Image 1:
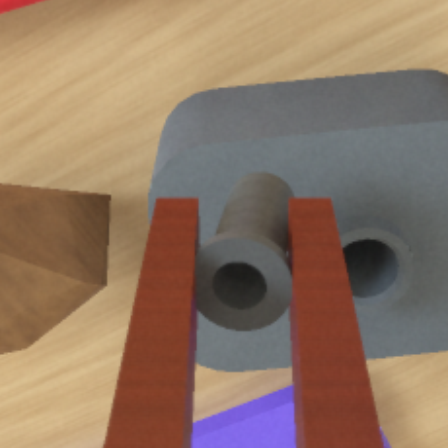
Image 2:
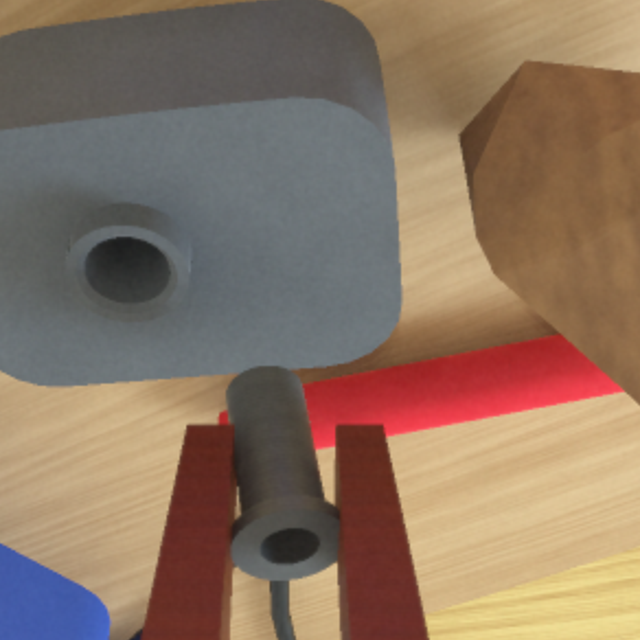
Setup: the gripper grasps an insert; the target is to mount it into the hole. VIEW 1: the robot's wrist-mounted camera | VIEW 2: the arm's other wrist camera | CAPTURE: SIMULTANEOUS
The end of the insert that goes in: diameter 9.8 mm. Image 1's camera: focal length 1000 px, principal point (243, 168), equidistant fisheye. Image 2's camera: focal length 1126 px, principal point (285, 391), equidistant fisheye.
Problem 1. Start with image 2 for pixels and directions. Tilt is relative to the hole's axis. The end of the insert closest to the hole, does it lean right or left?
It leans left.

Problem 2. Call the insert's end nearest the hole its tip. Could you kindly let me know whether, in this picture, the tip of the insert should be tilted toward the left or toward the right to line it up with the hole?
The tip should be tilted toward the right.

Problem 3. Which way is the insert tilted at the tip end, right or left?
Left

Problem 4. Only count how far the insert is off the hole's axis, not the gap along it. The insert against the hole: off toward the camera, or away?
away

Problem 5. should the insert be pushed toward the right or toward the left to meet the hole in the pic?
toward the left
